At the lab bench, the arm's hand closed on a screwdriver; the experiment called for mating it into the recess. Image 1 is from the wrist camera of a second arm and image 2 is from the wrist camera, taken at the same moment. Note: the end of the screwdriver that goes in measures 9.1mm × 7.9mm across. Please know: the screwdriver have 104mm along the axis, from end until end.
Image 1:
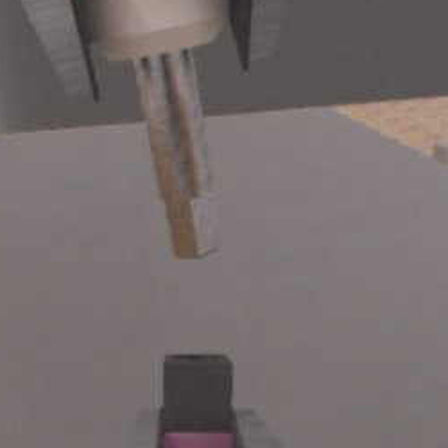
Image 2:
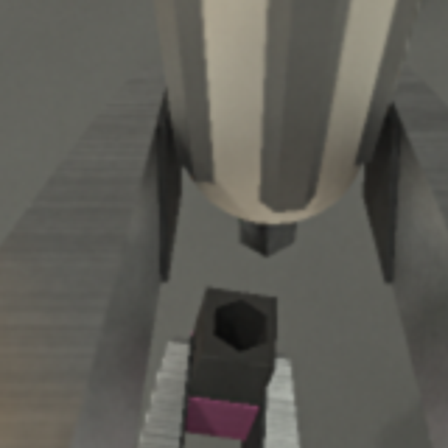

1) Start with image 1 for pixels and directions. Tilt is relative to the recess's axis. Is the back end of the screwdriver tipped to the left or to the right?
left
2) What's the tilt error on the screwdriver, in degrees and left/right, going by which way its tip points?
10° right
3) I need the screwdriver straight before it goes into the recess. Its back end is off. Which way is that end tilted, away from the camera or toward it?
Toward the camera.
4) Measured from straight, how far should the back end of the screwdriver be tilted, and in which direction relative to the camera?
21°, away from the camera
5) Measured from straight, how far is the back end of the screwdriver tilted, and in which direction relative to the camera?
21°, toward the camera
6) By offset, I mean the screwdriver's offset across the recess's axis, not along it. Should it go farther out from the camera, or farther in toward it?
Farther in toward the camera, 4.7 mm.
